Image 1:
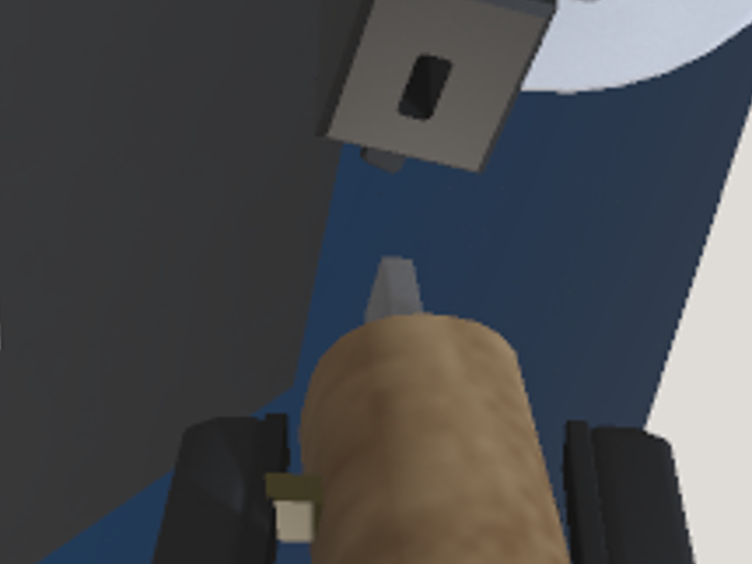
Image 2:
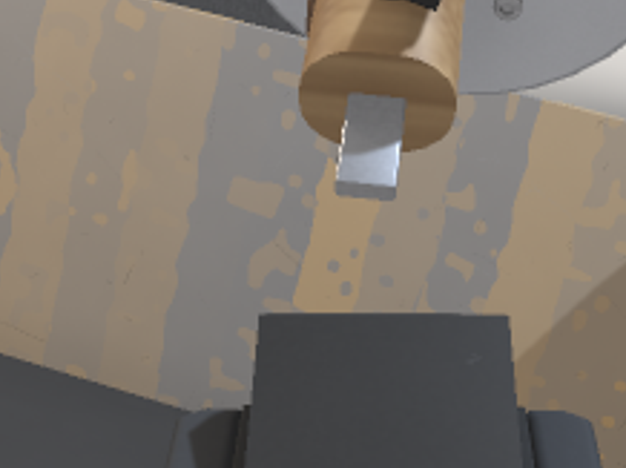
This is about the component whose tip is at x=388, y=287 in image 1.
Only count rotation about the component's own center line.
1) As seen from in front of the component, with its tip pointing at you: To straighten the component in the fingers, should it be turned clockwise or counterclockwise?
Clockwise
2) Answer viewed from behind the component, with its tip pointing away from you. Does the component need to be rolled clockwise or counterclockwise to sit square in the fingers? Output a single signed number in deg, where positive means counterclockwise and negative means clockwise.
+13
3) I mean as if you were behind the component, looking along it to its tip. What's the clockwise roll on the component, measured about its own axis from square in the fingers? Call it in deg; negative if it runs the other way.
+13
